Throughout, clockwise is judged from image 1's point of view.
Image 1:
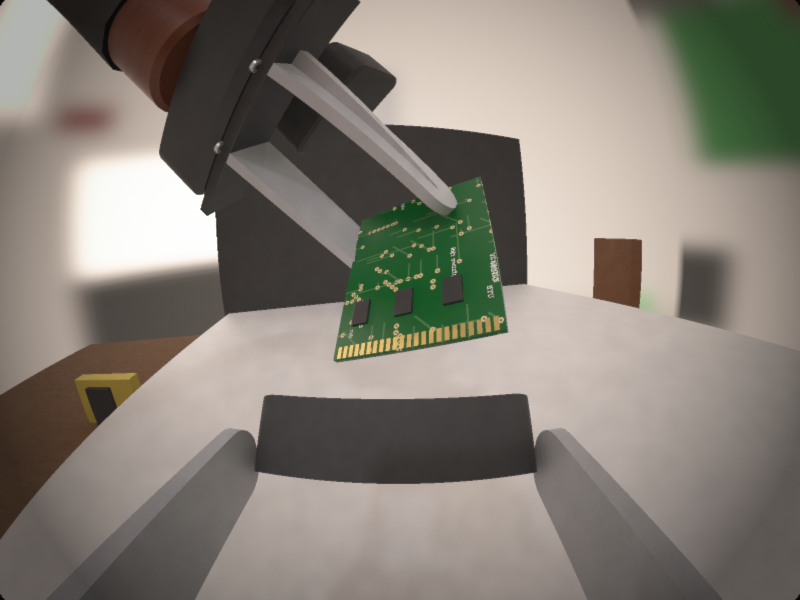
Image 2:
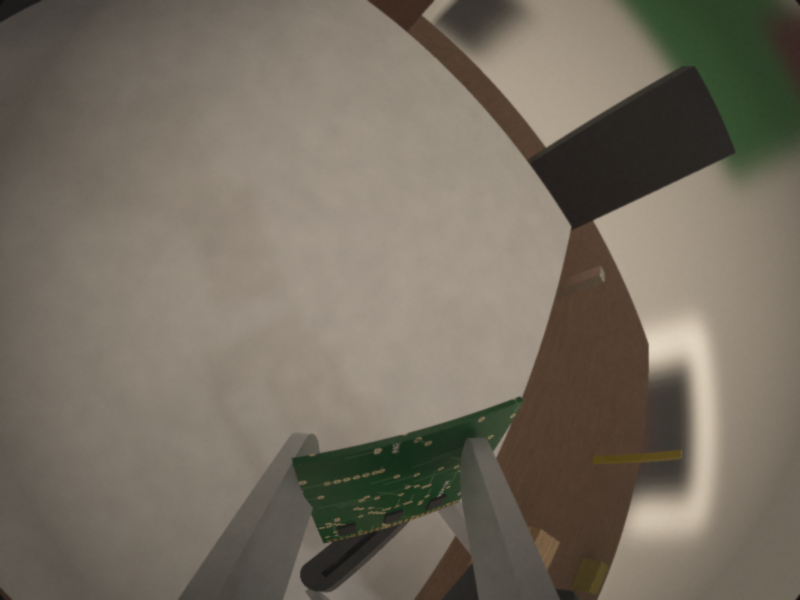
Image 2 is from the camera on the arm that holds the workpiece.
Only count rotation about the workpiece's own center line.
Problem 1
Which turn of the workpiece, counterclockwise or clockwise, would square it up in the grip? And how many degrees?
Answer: counterclockwise, 23 deg

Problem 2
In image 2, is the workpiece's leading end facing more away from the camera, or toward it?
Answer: away

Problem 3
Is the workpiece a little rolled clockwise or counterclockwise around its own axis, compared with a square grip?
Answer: clockwise
